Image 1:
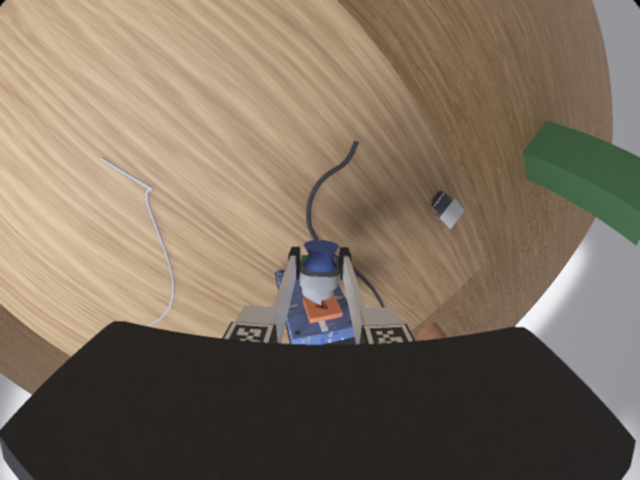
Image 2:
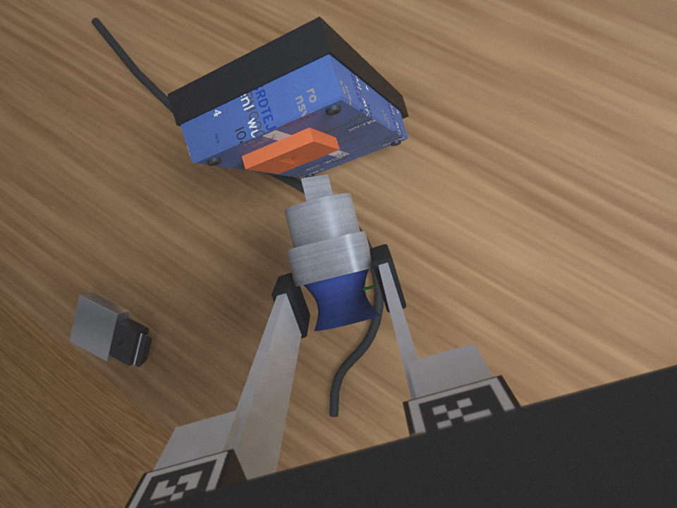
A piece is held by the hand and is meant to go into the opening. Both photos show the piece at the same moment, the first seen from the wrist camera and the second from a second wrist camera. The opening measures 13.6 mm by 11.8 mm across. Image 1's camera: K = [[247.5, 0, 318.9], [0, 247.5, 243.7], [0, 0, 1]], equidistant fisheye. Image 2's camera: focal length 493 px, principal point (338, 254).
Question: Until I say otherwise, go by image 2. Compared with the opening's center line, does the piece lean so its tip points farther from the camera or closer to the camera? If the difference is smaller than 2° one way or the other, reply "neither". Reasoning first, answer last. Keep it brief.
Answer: If it were straight, the piece would be seen about 80° from end-on
It's seen about 79° from end-on
Its rear end leans 80 - 79 = 1° closer to the camera, so its tip points farther from the camera
=> neither
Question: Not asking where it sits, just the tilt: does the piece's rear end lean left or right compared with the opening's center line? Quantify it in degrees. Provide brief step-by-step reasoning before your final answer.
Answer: Tip at (311, 178)
50 mm back along its center line: (343, 307)
If it were straight, that would be at (350, 305)
The difference has a component of 7.0 px left
At about 2.67 px/mm, that's 7.0 / 2.67 = 2.6 mm
Its rear end leans asin(2.6 / 50) = 3° that way, so its tip points right
=> left, 3°
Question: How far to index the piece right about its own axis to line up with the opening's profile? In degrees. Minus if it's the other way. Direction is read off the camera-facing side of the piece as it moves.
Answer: -16
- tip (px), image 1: (317, 300)
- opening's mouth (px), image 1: (322, 305)
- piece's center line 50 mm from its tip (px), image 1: (320, 252)
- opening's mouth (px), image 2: (294, 159)
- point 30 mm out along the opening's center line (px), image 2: (317, 233)
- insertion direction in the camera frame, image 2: [-0.29, -0.96, 0.02]
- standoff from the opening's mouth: 9.9 mm
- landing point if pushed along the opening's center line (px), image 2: (303, 153)
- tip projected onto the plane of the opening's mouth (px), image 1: (317, 308)
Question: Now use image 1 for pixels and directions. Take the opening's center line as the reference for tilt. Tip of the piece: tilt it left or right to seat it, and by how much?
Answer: Right by 3°
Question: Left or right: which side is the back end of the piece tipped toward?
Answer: Right
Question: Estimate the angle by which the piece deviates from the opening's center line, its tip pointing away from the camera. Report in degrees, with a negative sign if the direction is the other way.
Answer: 1
